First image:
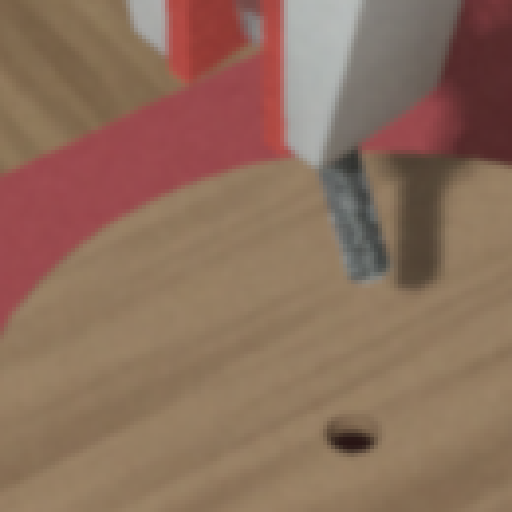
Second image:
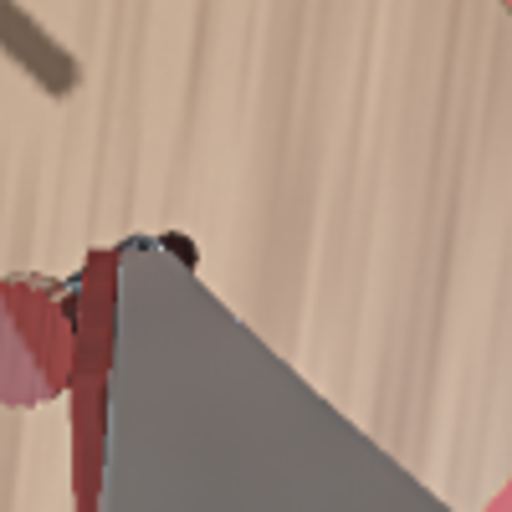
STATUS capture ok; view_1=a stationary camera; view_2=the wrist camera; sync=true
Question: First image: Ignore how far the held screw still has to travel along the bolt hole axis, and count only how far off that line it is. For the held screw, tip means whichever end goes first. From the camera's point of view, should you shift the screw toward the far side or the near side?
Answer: The near side

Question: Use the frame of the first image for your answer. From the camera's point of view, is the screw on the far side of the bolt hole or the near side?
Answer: The far side

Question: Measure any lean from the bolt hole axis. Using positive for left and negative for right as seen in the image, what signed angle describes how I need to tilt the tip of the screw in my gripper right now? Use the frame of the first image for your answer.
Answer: 13°

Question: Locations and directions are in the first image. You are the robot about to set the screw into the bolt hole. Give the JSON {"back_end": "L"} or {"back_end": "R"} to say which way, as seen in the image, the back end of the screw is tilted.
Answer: {"back_end": "L"}

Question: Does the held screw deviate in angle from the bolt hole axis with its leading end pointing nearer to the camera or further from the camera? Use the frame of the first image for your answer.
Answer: nearer

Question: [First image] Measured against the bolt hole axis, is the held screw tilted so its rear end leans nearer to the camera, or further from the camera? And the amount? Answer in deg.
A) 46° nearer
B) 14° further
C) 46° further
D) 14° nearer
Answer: B
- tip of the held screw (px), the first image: [369, 271]
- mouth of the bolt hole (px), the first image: [353, 433]
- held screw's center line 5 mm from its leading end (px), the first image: [351, 205]
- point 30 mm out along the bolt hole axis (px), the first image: [355, 97]
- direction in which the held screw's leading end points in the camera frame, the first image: [0.25, 0.77, 0.59]
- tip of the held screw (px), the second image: [143, 255]
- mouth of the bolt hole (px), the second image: [172, 257]
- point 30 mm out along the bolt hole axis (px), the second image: [173, 384]
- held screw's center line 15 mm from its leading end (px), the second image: [55, 317]
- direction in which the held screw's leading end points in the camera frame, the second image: [0.29, -0.06, 0.96]
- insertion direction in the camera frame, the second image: [-0.04, -0.05, 1.00]
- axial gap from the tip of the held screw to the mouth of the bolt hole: 11.5 mm
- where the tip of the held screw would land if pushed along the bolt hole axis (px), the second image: [144, 214]
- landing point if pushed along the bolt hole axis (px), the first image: [367, 394]

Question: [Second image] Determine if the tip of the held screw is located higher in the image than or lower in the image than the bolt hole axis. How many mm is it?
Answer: 2.9 mm higher

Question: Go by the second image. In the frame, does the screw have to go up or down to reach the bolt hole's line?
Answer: It has to go down in the frame.
